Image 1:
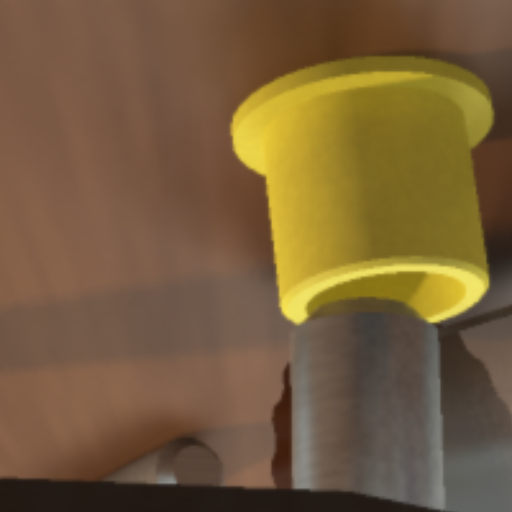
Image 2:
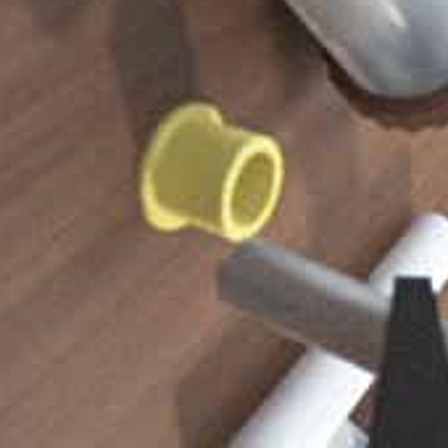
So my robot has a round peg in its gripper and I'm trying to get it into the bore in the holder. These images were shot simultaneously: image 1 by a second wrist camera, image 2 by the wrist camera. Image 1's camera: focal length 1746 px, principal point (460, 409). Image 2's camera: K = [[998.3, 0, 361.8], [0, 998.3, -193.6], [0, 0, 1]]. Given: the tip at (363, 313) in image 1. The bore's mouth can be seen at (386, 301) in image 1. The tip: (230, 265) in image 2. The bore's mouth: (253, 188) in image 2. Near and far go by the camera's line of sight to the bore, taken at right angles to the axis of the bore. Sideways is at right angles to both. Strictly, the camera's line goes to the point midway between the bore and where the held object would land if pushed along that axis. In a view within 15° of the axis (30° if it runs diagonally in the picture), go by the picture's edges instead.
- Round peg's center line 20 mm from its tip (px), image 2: (361, 325)
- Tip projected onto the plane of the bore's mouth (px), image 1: (354, 240)
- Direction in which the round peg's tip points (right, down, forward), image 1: [-0.04, -0.97, 0.24]
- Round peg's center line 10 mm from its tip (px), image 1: (367, 472)
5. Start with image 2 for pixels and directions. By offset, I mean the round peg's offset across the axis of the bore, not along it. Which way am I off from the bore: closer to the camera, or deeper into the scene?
Closer to the camera.
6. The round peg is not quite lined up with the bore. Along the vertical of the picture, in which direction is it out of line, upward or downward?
Downward
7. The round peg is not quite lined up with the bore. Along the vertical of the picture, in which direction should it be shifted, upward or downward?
Upward
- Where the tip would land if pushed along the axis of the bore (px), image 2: (202, 254)
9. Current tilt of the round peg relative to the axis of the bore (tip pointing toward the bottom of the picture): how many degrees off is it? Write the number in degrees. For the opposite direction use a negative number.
-3
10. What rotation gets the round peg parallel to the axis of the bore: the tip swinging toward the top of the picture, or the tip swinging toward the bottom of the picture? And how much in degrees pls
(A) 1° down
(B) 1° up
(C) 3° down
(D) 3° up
C
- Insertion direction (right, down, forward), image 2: [-0.86, -0.08, 0.51]
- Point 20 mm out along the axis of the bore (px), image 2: (372, 229)
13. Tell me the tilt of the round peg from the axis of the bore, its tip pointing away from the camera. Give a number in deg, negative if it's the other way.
-5
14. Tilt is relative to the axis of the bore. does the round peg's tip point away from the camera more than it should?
no
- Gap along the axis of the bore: 5 mm
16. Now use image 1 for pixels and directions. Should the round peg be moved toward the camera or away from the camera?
away from the camera
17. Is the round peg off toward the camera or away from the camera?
toward the camera
